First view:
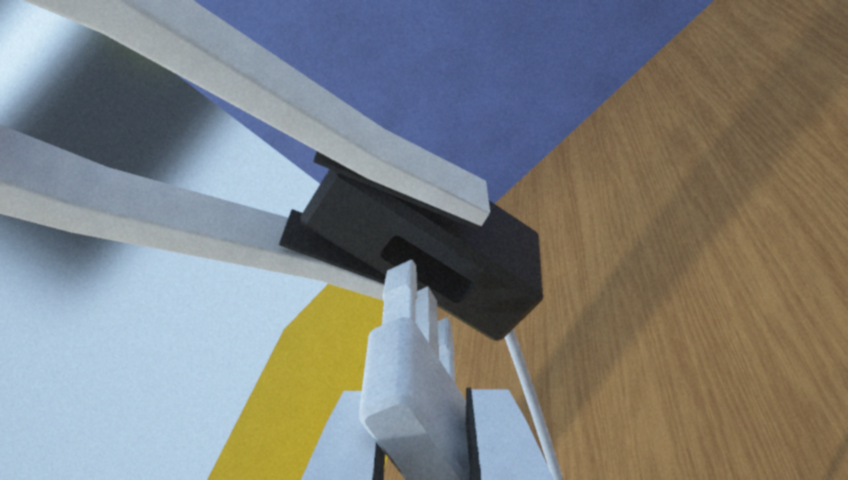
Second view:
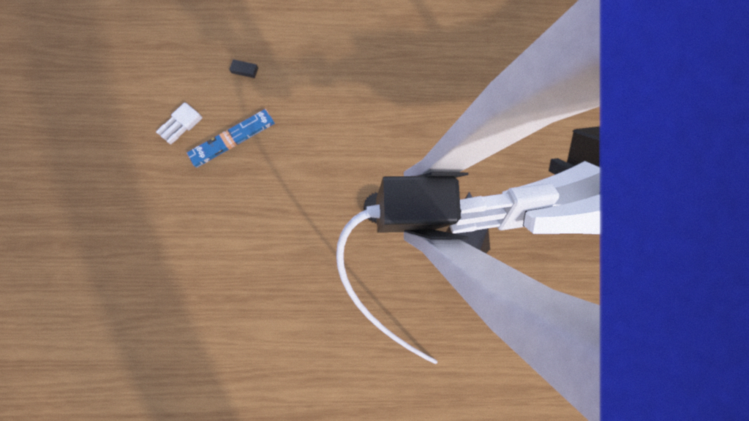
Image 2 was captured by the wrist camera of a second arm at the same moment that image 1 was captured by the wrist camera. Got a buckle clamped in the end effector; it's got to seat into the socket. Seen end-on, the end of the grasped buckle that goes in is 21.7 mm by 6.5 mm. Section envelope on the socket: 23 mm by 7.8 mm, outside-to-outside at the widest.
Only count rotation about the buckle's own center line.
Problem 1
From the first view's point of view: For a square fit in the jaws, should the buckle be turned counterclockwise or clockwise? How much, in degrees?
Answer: 27 degrees clockwise
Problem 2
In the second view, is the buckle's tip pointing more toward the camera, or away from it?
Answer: Toward
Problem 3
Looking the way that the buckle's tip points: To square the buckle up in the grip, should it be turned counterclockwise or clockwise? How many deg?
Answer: 27 degrees clockwise
